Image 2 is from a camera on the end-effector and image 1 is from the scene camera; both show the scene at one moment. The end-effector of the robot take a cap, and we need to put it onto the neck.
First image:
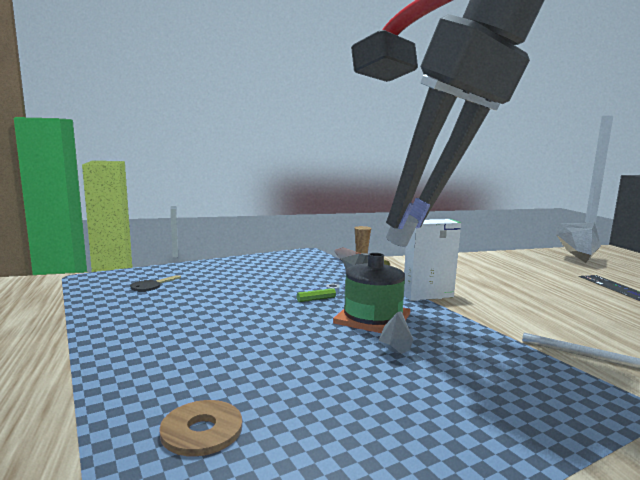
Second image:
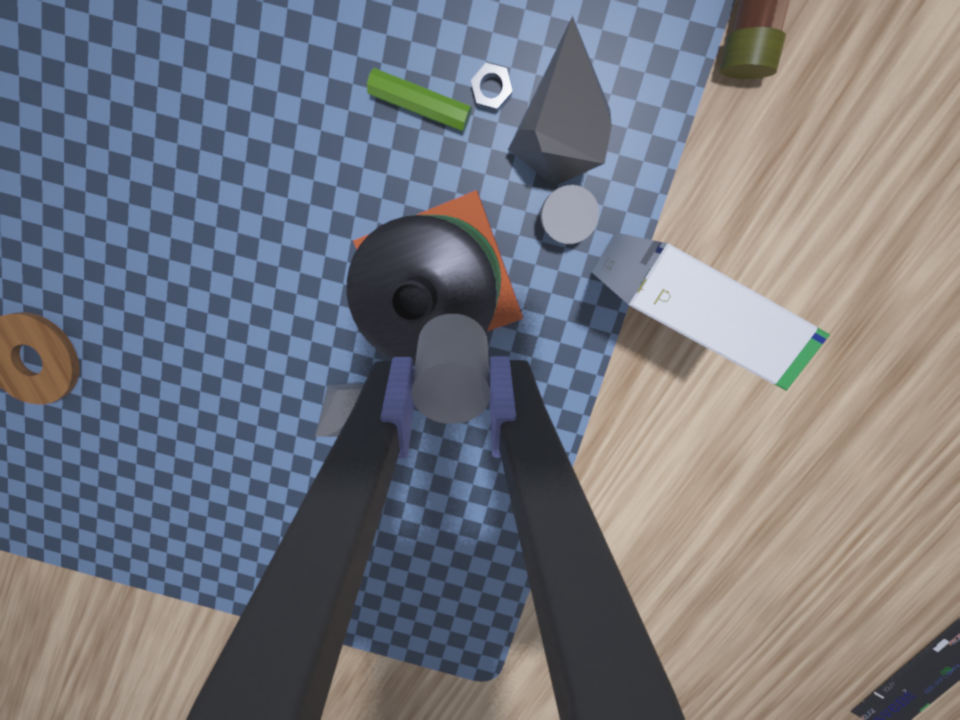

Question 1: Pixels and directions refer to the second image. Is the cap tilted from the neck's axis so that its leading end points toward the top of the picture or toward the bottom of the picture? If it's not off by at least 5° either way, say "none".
up
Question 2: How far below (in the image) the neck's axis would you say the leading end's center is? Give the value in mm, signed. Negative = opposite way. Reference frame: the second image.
9.3
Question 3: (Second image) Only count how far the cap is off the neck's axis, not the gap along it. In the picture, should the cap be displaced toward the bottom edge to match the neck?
No
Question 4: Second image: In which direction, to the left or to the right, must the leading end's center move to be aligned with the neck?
left
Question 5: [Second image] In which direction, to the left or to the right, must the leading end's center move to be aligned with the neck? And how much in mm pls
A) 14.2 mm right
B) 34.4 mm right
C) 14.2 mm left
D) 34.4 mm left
C
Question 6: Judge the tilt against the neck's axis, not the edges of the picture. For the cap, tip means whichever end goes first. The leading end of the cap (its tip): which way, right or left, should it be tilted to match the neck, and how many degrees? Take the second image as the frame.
Right, 6°
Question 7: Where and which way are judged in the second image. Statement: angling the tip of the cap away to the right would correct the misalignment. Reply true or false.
true
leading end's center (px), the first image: (396, 241)
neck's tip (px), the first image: (376, 254)
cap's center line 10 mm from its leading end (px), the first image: (401, 230)
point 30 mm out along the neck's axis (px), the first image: (378, 219)
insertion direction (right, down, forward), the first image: [-0.03, 0.97, 0.23]
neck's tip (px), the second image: (410, 302)
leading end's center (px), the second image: (453, 342)
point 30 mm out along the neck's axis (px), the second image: (383, 323)
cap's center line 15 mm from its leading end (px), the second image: (451, 375)
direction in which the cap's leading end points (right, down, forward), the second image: [-0.02, -0.59, 0.81]
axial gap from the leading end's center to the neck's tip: 11.1 mm
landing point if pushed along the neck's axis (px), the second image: (458, 333)
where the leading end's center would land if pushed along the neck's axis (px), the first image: (395, 253)
